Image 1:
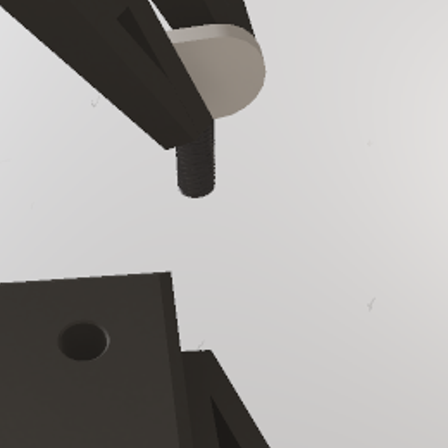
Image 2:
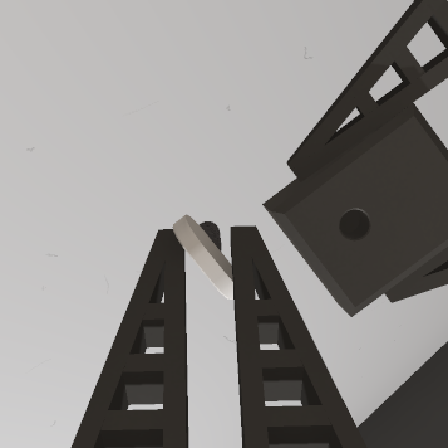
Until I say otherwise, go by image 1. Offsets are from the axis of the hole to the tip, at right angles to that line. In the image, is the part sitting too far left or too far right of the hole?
Right

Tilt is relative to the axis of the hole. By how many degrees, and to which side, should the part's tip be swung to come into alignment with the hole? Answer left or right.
4 degrees, left

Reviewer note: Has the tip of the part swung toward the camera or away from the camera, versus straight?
The tip has swung 6° toward the camera.

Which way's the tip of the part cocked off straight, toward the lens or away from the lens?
Toward

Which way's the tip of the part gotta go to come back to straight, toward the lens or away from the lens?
Away

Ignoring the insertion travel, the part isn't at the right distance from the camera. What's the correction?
Bring it closer to the camera.

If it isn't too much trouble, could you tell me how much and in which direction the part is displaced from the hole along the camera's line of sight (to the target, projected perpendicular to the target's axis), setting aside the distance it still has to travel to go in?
25.1 mm away from the camera

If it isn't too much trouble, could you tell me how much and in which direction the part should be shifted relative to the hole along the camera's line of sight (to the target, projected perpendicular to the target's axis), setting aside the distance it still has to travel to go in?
25.1 mm toward the camera
